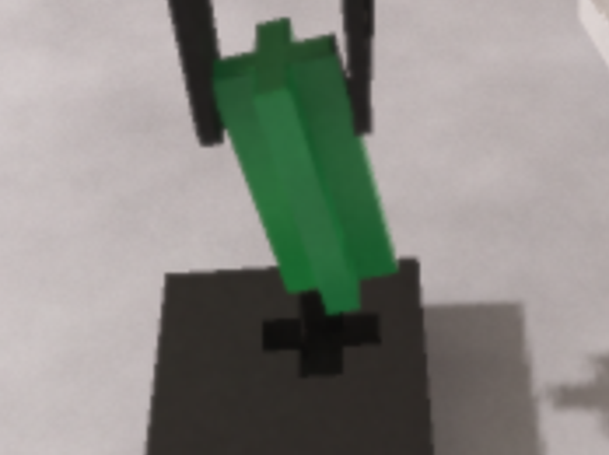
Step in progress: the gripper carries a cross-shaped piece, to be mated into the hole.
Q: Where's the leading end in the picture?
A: (342, 274)
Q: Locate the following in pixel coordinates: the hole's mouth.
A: (321, 332)
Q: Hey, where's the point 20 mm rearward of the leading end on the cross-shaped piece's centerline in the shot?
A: (314, 186)
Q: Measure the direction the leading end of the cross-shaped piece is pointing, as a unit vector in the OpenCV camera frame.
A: [0.22, 0.63, 0.74]
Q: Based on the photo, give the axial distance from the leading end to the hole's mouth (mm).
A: 17.4
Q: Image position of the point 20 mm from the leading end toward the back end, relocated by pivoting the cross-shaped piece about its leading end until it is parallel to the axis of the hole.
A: (332, 183)
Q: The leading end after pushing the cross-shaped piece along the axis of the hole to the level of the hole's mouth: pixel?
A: (350, 343)
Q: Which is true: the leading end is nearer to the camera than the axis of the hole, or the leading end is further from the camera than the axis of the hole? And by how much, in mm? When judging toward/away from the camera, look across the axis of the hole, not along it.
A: 3.8 mm nearer
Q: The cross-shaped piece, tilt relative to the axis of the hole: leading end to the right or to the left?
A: Right
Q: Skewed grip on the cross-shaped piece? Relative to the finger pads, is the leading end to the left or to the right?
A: Right
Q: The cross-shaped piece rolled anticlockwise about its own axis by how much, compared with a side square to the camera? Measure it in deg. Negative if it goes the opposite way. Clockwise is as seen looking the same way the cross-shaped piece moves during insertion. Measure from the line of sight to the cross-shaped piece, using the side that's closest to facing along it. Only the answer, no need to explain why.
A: -11
